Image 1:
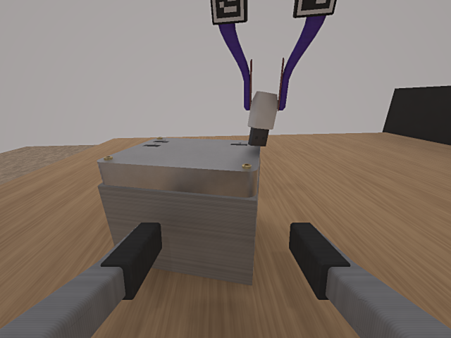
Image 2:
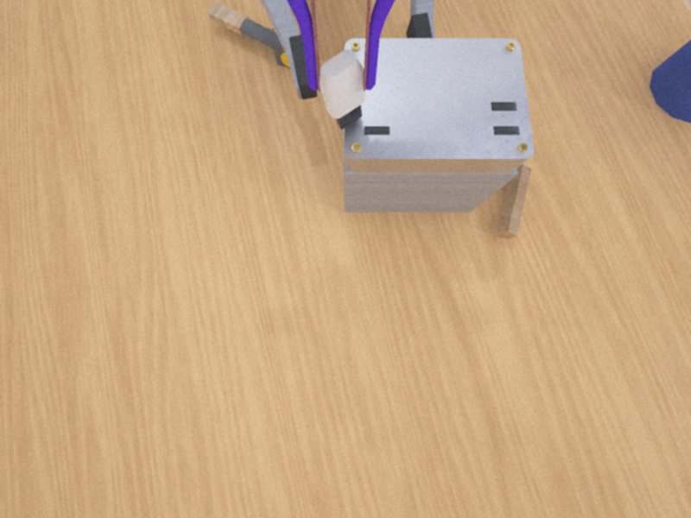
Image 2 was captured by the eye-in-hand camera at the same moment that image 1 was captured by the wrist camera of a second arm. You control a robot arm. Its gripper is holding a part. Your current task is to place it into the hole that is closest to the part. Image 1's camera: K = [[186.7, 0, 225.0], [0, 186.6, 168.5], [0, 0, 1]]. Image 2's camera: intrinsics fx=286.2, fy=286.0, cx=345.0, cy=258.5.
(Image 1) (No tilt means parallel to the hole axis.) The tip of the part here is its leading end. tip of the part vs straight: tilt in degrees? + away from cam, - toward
-3°
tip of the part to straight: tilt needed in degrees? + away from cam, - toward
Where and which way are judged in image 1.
+3°
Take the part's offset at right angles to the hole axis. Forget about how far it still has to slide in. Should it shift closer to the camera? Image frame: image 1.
No
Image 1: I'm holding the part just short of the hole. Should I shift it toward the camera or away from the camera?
I should shift it away from the camera.
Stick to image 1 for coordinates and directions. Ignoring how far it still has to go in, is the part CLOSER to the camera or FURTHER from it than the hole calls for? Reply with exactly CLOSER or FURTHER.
CLOSER
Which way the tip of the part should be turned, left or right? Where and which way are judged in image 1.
It should be turned to the right.
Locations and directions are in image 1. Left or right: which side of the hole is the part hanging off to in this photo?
right
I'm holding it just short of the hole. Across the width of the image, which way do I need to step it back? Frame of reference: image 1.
To the left.
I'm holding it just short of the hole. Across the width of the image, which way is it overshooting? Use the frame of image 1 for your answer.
To the right.
